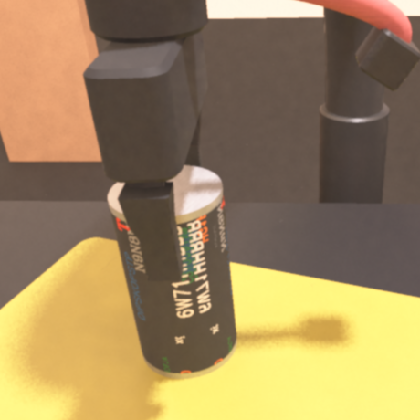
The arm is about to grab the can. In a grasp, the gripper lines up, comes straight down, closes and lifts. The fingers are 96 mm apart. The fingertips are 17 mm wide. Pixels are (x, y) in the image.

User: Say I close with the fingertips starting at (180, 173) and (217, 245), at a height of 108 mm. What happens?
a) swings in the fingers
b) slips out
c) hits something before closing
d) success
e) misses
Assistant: d
